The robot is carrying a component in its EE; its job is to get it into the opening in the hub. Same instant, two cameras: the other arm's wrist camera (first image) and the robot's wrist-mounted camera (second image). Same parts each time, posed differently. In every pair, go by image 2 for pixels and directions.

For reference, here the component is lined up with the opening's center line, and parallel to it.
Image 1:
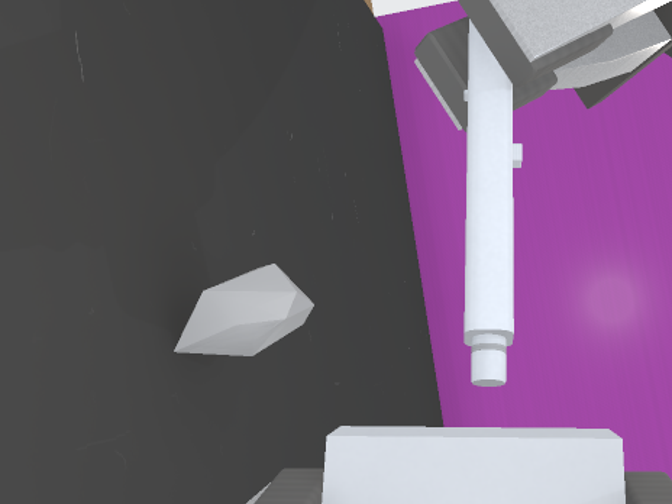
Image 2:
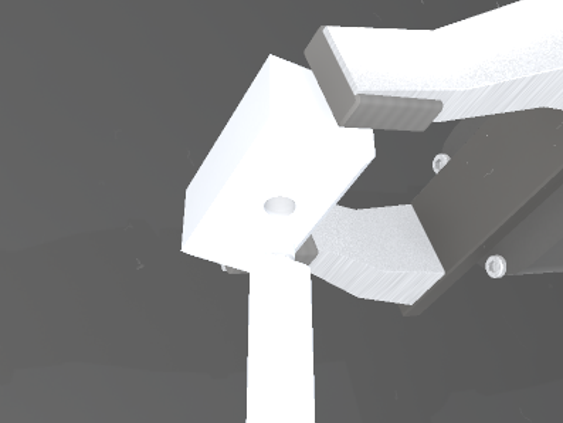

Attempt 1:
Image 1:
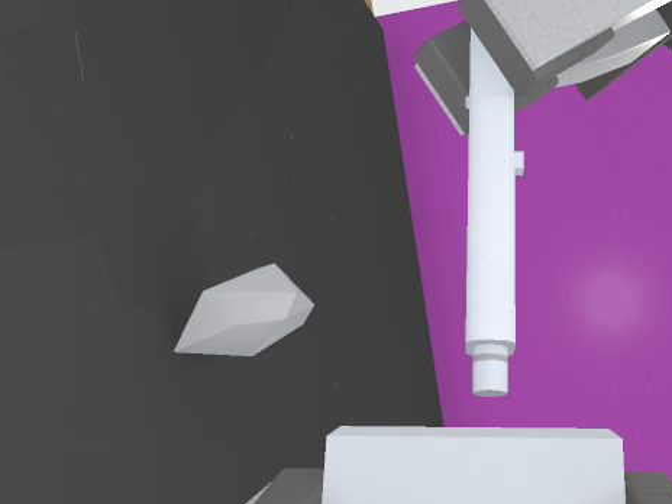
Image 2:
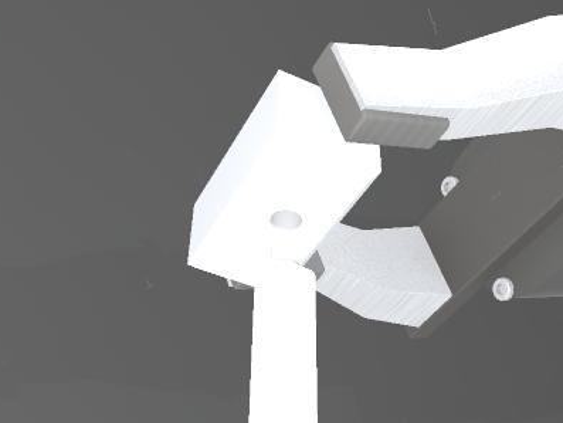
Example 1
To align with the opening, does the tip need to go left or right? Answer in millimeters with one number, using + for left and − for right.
0.0
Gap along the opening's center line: 5.8 mm

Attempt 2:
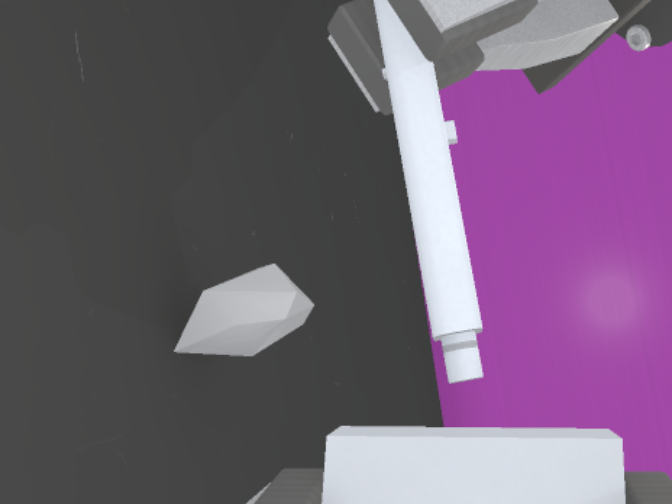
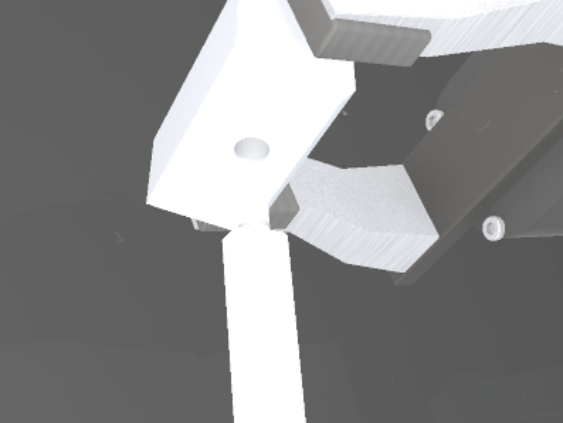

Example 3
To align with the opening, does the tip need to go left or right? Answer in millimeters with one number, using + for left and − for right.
0.2
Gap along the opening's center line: 7.1 mm

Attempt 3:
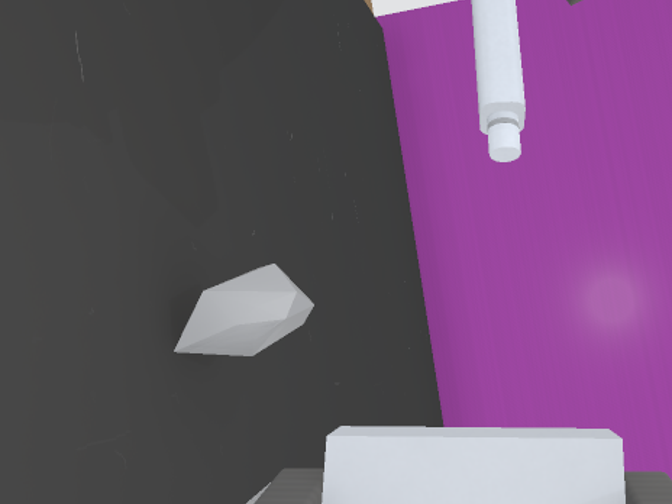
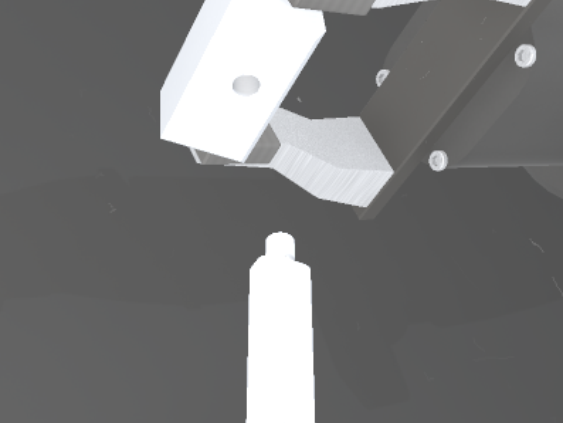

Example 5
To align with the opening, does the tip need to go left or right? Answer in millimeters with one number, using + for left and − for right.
2.9
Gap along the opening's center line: 39.9 mm

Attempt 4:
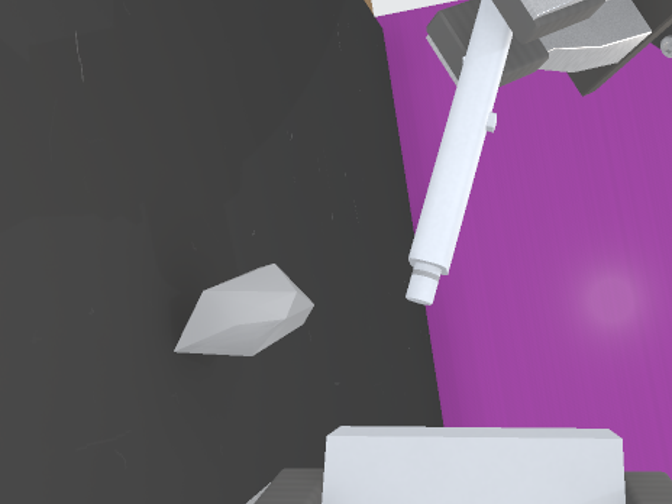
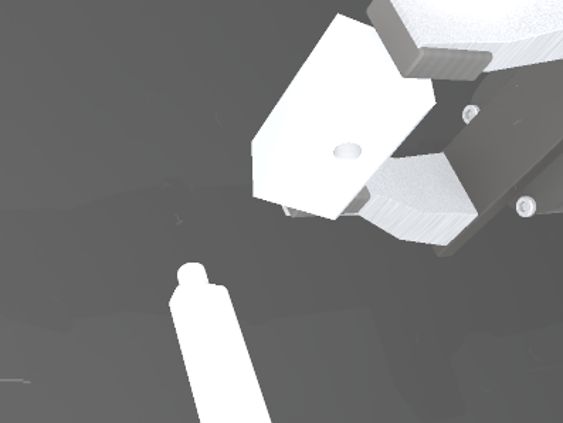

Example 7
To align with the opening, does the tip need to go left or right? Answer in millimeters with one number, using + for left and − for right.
-28.0
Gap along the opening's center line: 26.5 mm

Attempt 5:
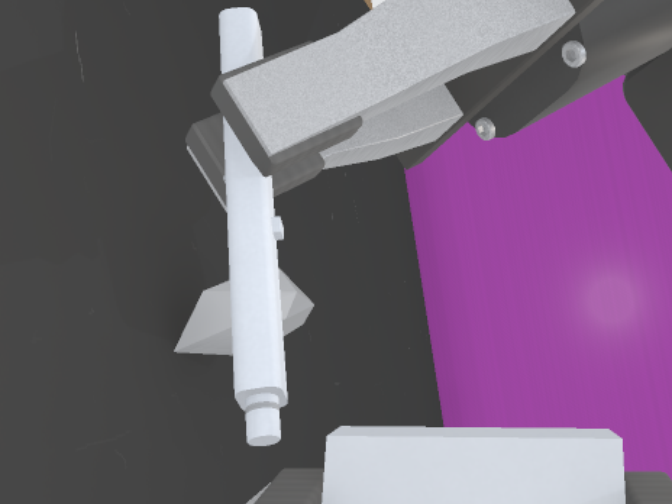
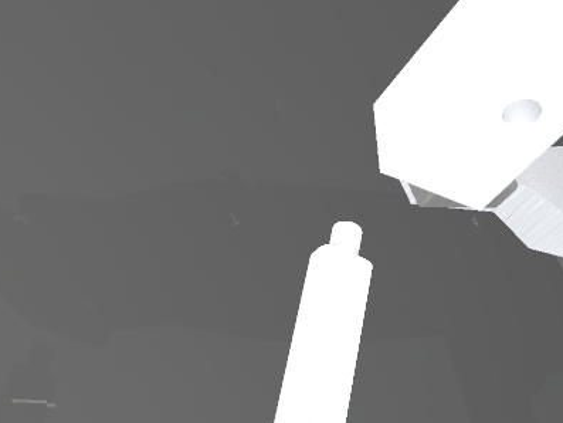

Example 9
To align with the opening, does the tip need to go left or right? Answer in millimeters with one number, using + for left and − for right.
-26.7
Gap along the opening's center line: 0.6 mm
